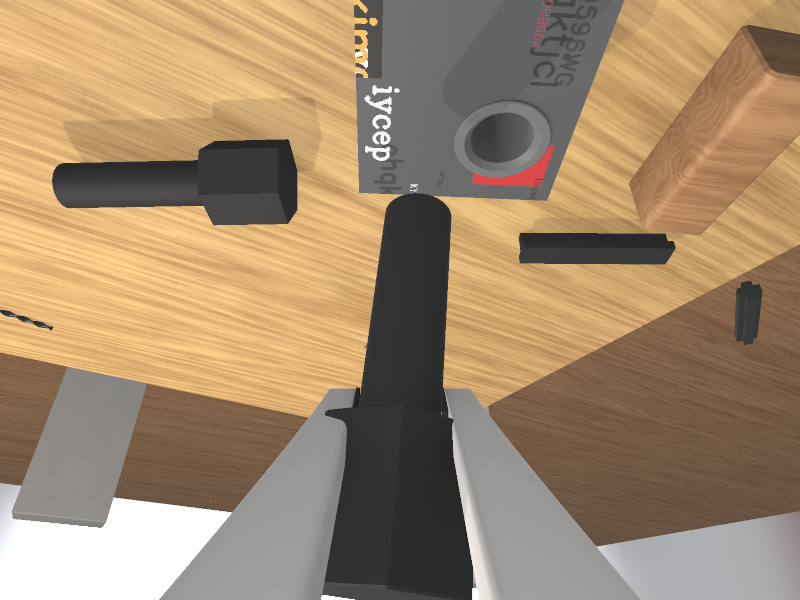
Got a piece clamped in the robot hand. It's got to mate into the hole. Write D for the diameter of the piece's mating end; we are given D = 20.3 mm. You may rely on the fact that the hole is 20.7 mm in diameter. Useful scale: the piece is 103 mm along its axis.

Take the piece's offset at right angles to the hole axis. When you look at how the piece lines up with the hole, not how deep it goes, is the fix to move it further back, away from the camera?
No

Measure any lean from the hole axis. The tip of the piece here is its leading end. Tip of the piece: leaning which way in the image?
Right

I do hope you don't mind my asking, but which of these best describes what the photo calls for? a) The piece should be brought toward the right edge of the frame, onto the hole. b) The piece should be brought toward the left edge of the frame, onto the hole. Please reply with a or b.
a

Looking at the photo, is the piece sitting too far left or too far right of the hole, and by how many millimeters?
Too far left, 27.7 mm
